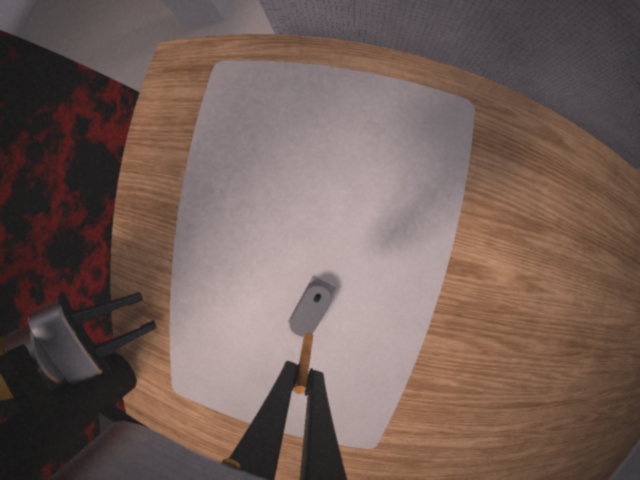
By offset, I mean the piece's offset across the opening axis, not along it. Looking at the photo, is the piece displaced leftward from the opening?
Yes
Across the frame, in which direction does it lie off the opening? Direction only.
left
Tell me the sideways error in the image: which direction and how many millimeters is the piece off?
Left, 3 mm
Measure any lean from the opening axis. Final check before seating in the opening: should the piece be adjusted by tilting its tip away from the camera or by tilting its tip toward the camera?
It should be adjusted by tilting its tip 17° away from the camera.
